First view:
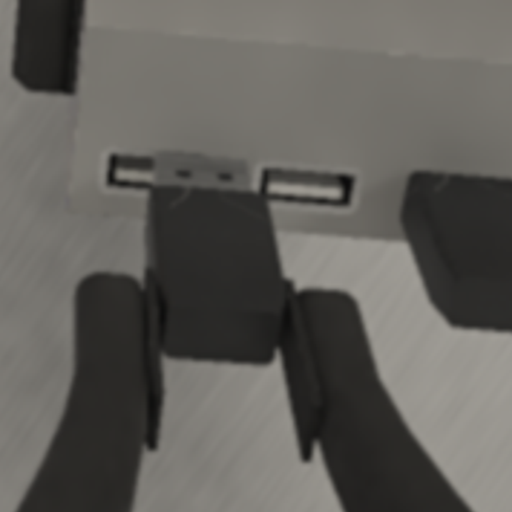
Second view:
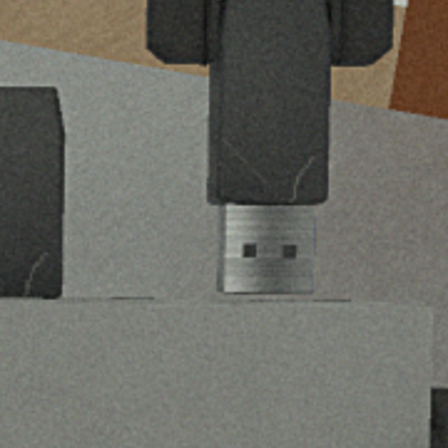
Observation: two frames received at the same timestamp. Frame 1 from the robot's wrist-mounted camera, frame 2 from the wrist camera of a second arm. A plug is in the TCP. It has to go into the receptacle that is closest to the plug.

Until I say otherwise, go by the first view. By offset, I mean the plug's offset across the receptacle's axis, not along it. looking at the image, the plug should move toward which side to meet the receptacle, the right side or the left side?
the left side
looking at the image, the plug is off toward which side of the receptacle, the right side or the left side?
the right side
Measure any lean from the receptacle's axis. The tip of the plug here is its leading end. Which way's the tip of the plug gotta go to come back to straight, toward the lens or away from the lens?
Away
